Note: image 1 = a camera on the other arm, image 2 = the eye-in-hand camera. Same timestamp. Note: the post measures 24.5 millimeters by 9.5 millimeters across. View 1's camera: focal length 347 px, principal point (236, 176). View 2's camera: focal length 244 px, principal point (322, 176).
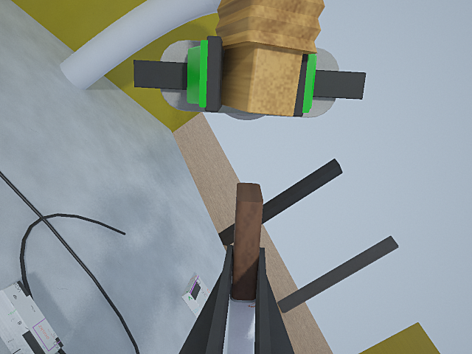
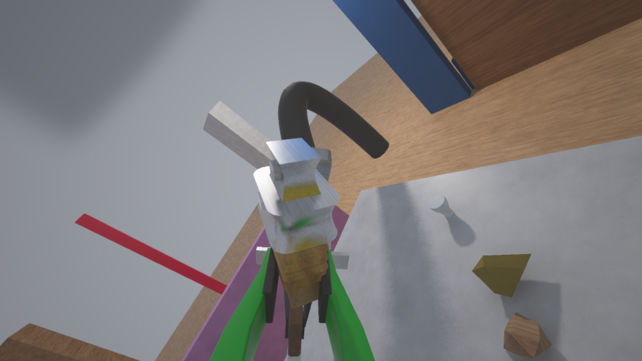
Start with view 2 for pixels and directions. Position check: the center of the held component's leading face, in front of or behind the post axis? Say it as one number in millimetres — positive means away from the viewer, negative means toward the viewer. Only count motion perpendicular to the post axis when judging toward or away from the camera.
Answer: -3.8
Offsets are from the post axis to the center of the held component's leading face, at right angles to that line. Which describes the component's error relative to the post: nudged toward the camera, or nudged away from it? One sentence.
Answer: It's nudged toward the camera.
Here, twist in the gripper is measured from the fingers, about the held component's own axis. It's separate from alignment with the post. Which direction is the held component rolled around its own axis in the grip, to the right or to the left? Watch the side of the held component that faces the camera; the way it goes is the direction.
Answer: right
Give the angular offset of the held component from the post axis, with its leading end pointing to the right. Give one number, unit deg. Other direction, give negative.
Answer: 4
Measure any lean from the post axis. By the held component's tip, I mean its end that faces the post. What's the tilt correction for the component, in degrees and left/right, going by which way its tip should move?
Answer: 4° left
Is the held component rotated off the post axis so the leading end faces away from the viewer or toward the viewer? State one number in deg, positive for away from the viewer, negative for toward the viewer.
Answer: 0
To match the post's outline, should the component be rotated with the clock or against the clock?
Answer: with
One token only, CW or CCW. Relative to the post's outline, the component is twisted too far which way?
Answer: CCW
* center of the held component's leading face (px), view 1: (253, 109)
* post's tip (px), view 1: (249, 191)
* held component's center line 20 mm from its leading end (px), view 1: (260, 53)
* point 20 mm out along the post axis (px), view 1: (252, 139)
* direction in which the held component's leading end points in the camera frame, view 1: [-0.11, 0.96, 0.25]
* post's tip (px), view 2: (296, 307)
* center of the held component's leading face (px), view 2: (297, 282)
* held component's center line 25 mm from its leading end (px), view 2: (296, 253)
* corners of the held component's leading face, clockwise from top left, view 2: (278, 267), (302, 260), (319, 299), (292, 309)
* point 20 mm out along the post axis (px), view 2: (297, 288)
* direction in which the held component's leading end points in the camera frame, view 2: [-0.02, 0.88, 0.47]
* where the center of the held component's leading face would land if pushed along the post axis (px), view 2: (296, 312)
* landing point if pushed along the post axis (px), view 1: (248, 188)
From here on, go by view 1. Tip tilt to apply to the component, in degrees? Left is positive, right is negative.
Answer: -4°
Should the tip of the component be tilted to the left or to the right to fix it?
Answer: The tip should be tilted to the right.
